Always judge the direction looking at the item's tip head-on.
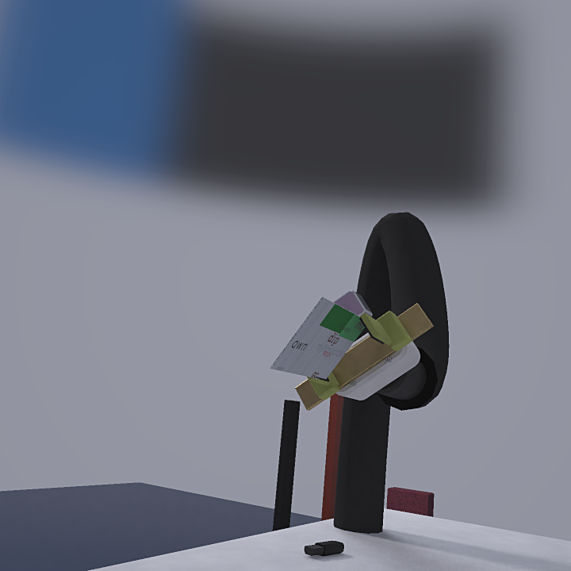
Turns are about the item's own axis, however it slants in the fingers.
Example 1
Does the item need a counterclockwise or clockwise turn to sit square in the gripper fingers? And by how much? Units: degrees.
19° clockwise
